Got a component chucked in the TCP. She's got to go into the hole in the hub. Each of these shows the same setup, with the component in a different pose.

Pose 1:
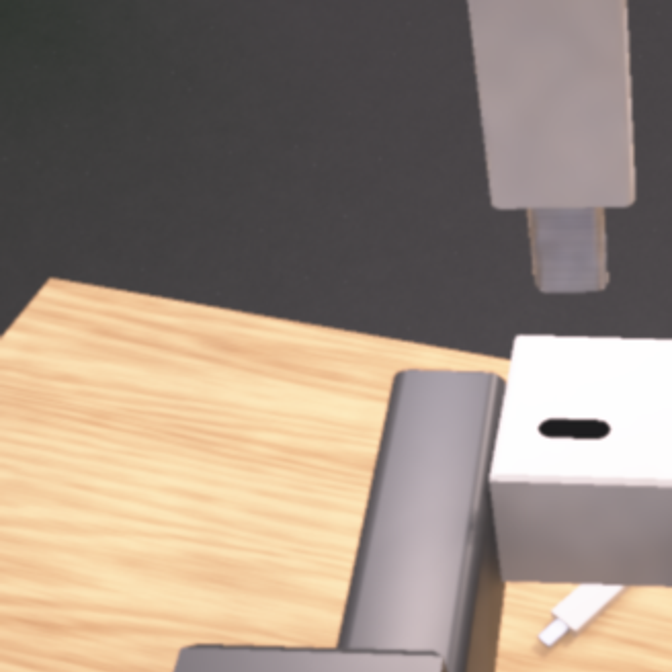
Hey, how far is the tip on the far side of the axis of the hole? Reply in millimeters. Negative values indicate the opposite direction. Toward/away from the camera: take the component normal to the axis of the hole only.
+2.0
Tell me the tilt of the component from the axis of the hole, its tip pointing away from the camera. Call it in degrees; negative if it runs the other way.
0
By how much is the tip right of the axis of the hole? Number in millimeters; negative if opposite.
+0.3
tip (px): [571, 284]

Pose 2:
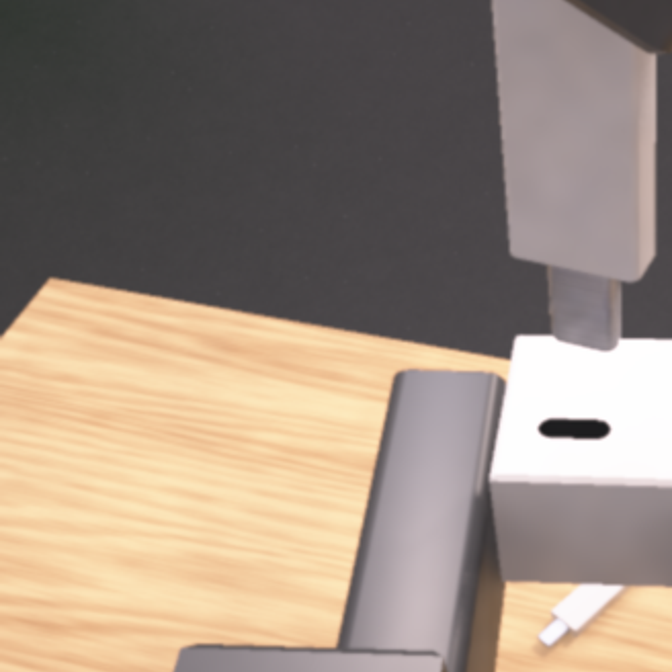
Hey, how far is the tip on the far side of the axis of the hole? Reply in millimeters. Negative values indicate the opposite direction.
-0.3
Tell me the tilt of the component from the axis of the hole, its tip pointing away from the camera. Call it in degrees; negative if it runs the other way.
0
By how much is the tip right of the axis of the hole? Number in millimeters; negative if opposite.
+1.5
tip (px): [585, 340]

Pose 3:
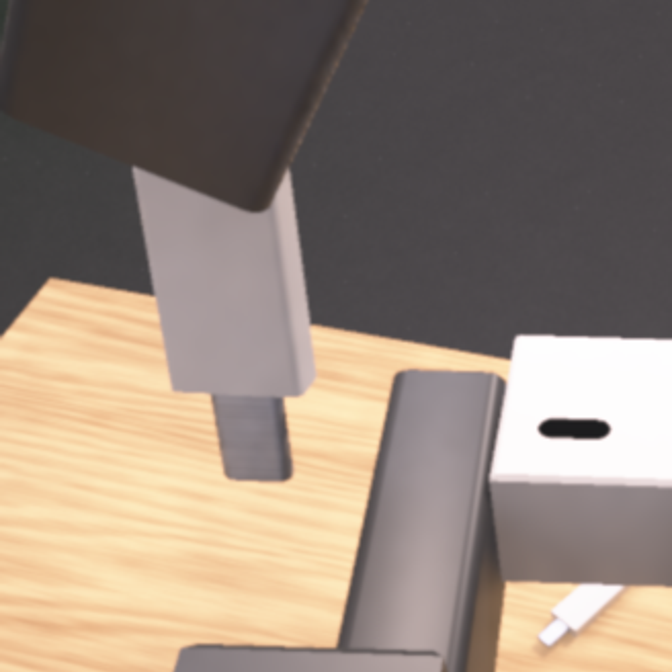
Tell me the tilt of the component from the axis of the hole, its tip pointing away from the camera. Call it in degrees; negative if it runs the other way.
-15
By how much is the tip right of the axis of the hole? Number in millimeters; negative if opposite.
-31.1
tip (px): [259, 476]

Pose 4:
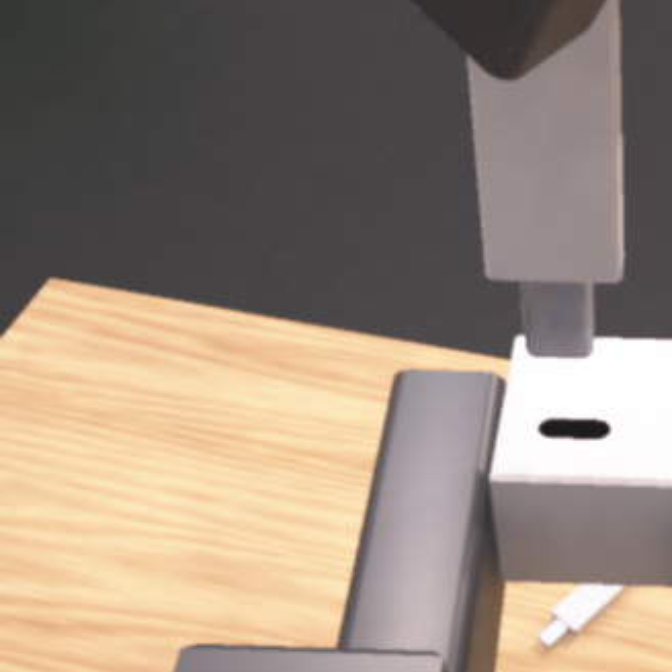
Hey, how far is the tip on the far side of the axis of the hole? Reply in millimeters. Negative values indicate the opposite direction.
+1.0
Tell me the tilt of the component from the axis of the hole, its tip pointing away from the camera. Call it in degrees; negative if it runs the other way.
-2
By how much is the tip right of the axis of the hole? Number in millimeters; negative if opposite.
-1.1
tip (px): [559, 351]

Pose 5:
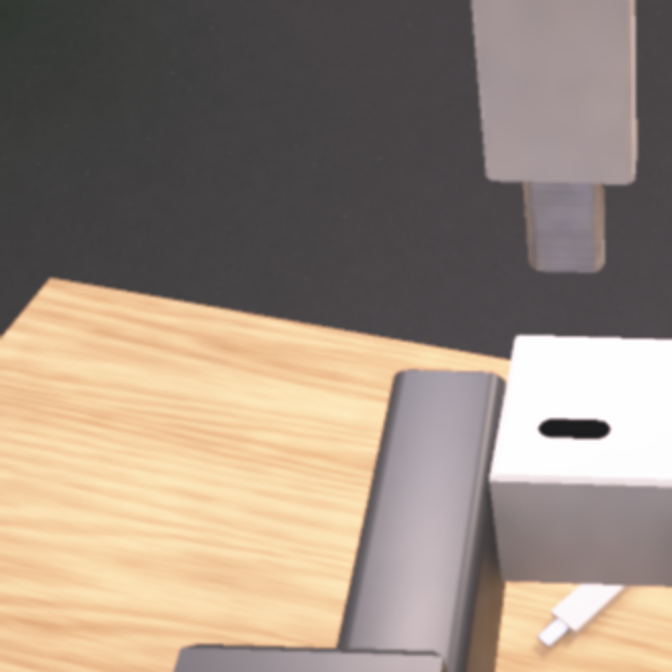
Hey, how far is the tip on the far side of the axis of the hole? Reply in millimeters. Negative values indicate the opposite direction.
0.0
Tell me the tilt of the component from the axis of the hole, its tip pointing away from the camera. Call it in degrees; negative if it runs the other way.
0
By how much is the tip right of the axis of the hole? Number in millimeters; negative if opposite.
0.0
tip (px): [566, 264]

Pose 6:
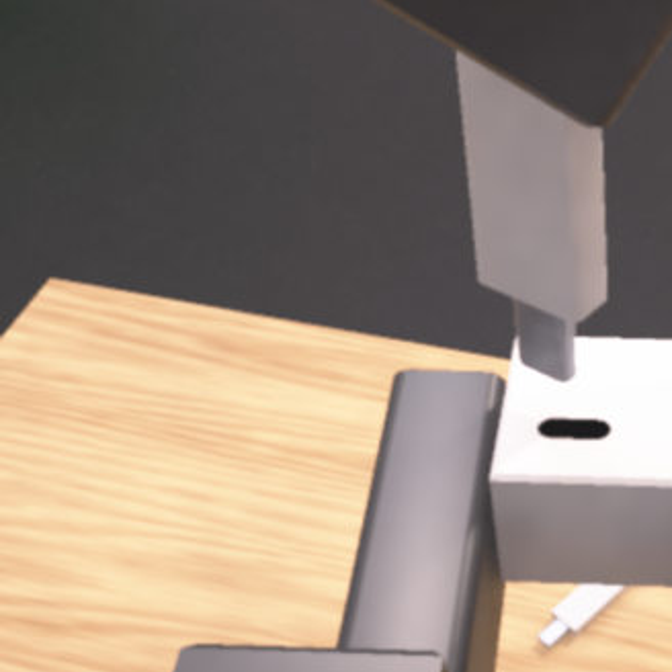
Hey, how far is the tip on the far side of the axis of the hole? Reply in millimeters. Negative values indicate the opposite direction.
+4.5
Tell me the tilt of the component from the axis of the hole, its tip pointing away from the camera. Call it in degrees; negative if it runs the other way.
0
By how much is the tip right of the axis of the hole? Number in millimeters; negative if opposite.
-2.4
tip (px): [547, 368]

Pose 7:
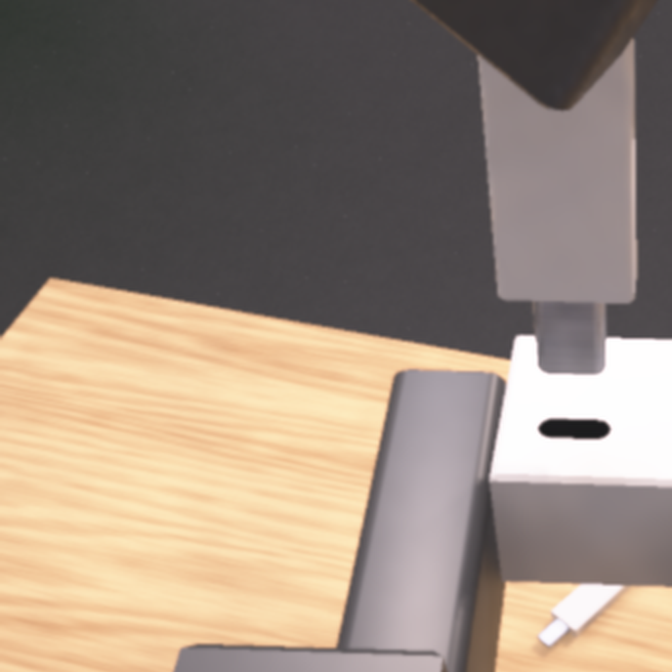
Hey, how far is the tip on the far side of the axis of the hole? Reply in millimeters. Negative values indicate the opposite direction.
-0.3
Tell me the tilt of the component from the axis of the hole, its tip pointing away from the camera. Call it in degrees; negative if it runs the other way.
0
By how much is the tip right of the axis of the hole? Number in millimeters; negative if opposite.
0.0
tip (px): [571, 367]
